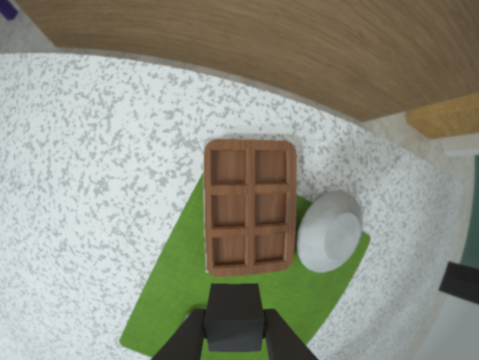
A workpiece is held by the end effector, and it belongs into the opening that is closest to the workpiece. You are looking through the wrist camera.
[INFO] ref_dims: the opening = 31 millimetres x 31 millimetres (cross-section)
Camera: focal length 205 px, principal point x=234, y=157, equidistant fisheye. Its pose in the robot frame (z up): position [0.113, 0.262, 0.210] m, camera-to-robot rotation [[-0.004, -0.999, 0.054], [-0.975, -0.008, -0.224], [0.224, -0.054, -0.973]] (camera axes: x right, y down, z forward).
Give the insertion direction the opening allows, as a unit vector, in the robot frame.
[0.00, -0.07, -1.00]
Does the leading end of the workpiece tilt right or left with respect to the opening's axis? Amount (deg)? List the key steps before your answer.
Leading end at x=234, y=300
30 mm back along its center line: x=234, y=334
If it were straight, that would be at x=243, y=332
The difference has a component of 9.5 px left
At about 2.0 px/mm, that's 9.5 / 2.0 = 4.8 mm
Its back end leans asin(4.8 / 30) = 9° that way, so its leading end points right
Final answer: right, 9°
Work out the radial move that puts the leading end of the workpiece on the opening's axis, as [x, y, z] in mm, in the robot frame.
[0.3, -7.6, 0.6]
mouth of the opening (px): x=230, y=252
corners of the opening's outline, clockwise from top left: x=213, y=238, x=245, y=236, x=245, y=264, x=214, y=266
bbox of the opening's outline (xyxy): [213, 236, 245, 266]
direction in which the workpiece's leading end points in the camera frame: [0.00, 0.00, 1.00]
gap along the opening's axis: 79.1 mm
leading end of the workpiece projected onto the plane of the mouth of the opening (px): x=222, y=252
